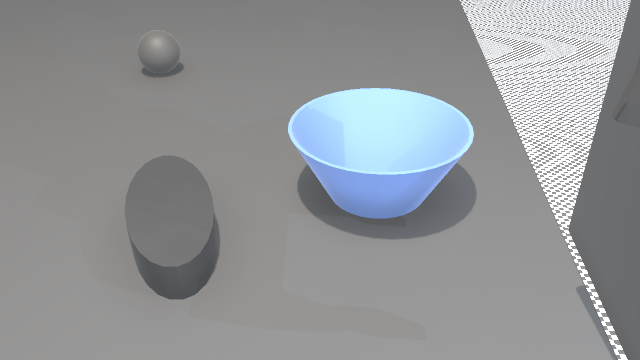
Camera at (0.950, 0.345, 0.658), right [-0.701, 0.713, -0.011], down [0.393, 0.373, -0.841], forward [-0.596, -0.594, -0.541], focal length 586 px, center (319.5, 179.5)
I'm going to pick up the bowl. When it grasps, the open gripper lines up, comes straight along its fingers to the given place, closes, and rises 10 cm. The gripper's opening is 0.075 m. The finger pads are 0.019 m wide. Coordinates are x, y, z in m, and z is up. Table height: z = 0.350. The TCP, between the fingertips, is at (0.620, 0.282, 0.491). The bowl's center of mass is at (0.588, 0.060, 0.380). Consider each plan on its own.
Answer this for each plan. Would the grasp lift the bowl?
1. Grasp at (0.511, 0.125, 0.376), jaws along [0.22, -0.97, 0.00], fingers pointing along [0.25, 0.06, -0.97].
No.
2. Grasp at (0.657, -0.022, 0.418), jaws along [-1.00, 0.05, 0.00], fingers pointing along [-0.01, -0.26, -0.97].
No.
